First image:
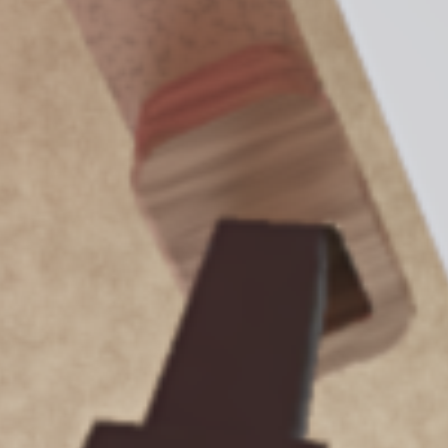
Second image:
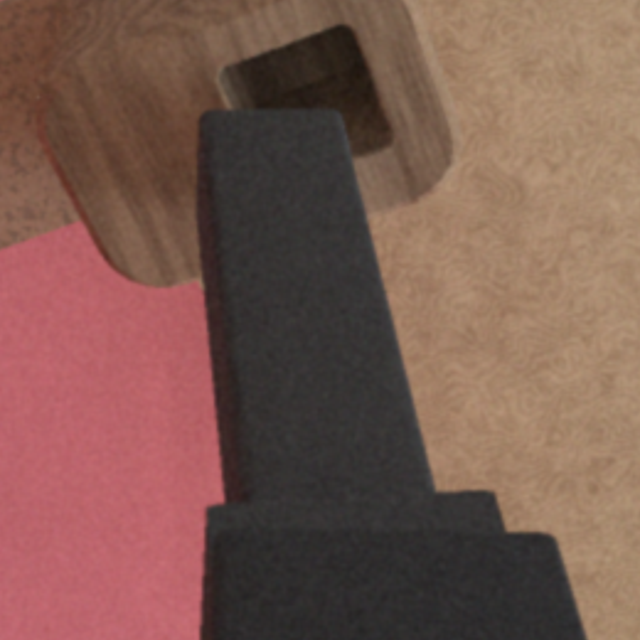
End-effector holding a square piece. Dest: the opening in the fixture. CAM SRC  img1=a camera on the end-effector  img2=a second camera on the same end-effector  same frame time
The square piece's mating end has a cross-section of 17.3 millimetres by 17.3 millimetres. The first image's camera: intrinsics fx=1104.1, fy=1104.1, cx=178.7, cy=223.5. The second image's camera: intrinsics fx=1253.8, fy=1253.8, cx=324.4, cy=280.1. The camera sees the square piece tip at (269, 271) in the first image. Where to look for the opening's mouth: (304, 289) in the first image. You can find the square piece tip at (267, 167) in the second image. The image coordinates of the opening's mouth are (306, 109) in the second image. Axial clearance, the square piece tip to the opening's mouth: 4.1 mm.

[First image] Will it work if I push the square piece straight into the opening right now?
Not yet. Swing the square piece's back end 12 degrees right, pivoting on its leading end. Turn it 24 degrees counterclockwise, as seen from its back end. Shift the square piece 0.47 cm right and 0.62 cm farther from the camera. Then slide it straight in.
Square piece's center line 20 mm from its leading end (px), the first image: (254, 335)
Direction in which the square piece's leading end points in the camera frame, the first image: [0.18, -0.41, 0.90]
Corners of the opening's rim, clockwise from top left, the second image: (213, 72), (349, 21), (395, 144), (266, 190)
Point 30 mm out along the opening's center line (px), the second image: (324, 228)
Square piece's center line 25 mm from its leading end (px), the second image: (291, 307)
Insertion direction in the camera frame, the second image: [-0.07, -0.53, 0.85]
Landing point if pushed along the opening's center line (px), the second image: (265, 152)
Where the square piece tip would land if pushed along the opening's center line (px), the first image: (267, 261)
